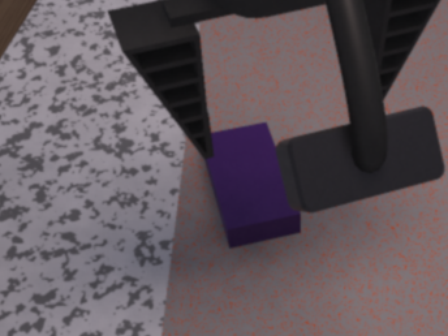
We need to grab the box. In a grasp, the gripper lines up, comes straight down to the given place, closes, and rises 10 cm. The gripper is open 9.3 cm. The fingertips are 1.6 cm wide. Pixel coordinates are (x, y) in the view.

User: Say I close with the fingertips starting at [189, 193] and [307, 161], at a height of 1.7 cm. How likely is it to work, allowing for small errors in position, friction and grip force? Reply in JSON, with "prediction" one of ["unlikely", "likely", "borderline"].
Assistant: {"prediction": "likely"}
